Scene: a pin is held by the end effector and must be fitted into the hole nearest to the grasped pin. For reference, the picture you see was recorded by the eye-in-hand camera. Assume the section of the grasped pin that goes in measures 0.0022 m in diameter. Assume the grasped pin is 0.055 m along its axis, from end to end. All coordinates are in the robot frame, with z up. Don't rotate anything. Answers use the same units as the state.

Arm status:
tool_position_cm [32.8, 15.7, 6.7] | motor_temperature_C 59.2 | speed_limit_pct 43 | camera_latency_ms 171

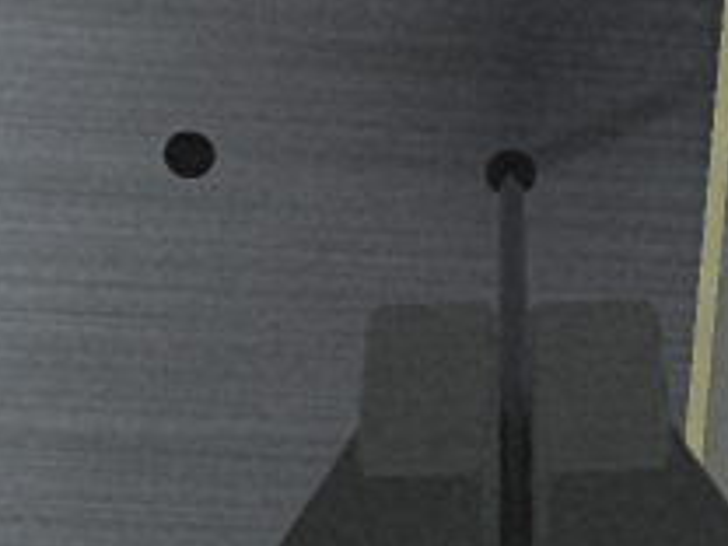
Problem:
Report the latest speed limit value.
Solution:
43%
